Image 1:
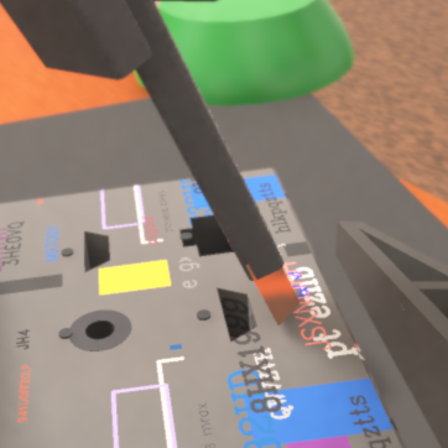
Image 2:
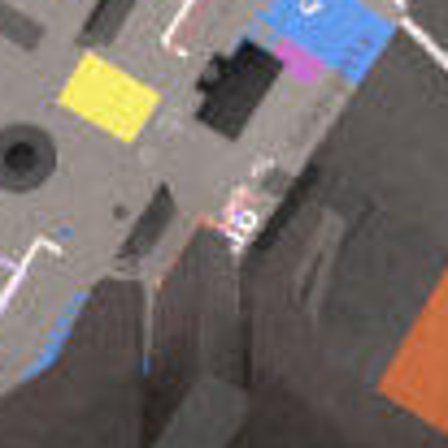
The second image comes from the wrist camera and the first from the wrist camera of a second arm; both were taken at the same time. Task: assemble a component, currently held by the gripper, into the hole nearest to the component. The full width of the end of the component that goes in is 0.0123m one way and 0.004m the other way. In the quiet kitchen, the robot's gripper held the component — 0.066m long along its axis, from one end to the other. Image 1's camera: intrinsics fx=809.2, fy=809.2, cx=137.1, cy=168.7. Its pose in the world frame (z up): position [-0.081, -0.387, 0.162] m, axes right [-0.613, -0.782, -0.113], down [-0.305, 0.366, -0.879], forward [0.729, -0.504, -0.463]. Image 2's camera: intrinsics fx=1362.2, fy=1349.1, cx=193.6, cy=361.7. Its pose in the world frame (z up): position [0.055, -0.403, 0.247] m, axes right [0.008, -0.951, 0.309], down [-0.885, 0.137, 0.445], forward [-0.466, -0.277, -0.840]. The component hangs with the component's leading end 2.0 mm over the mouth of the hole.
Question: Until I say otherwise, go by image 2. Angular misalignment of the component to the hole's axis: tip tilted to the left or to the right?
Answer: Right

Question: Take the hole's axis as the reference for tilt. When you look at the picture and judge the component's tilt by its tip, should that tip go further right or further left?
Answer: The tip should go further left.

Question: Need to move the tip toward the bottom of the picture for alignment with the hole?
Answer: No

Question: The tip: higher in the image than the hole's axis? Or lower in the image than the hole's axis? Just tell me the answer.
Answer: Lower
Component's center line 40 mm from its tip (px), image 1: [159, 62]
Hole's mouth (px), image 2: [150, 228]
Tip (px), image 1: [280, 293]

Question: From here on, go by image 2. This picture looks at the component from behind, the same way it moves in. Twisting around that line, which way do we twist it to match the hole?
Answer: Clockwise.

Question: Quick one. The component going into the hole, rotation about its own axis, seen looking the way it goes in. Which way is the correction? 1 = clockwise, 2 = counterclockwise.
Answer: 1

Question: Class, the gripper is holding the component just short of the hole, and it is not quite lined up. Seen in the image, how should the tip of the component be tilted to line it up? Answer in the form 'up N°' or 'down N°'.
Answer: up 9°

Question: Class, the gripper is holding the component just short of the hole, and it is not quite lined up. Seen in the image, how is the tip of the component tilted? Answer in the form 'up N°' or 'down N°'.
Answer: down 9°
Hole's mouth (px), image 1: [237, 311]
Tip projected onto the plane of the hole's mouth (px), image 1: [281, 305]

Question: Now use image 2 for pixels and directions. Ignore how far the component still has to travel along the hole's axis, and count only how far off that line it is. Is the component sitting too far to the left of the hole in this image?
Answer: No

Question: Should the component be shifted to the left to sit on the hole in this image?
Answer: Yes
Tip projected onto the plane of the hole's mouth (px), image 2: [188, 247]
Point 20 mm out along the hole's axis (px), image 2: [198, 288]
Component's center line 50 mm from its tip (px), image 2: [193, 377]
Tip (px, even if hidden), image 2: [193, 252]
